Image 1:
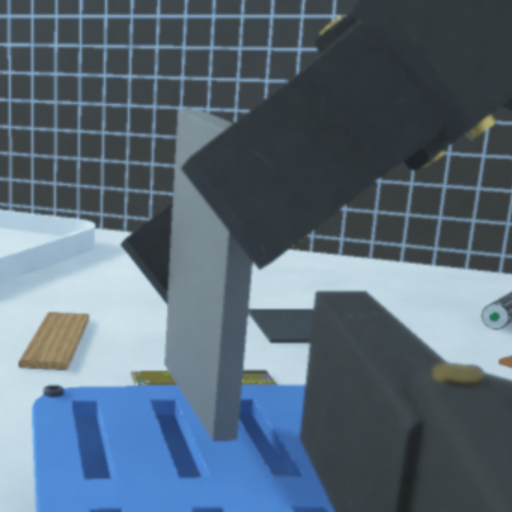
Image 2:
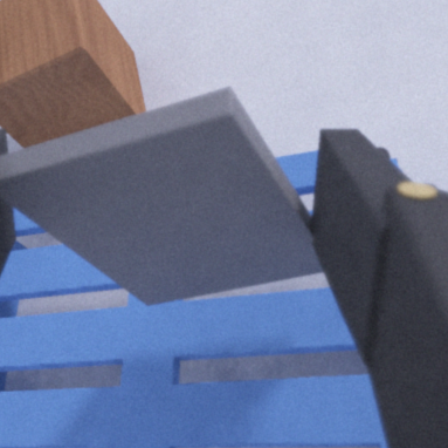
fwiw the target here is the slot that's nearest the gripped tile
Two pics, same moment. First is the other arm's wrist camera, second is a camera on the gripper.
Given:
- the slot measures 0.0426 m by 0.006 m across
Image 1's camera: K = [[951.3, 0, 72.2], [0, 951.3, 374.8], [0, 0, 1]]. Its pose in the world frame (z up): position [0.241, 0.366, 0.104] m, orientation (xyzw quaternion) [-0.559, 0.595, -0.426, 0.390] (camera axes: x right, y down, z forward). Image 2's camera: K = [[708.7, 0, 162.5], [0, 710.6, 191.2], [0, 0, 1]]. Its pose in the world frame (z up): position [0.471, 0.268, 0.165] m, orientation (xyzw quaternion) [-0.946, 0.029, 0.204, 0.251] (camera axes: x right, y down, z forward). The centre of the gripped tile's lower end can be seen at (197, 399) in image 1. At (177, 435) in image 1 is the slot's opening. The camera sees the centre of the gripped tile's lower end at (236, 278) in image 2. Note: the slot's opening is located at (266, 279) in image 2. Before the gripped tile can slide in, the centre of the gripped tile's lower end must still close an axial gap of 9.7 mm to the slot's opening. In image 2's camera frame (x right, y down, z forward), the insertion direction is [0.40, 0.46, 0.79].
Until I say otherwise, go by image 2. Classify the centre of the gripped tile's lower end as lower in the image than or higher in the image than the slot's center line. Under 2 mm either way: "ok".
lower
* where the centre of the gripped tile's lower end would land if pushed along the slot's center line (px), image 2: (250, 294)
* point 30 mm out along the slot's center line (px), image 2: (220, 221)
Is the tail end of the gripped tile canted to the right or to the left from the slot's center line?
left
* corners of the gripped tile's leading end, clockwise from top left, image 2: (147, 285), (332, 248), (335, 270), (147, 306)
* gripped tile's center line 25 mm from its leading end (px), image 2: (187, 229)
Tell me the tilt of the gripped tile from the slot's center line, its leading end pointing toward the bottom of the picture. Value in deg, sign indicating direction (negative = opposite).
0
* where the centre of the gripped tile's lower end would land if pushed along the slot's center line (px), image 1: (194, 441)
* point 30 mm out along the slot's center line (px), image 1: (184, 302)
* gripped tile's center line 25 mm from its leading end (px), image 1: (205, 285)
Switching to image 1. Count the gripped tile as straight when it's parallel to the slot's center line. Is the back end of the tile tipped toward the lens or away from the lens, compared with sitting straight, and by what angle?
Toward the lens, 2°
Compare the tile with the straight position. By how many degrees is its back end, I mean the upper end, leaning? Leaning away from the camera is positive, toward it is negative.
-2°
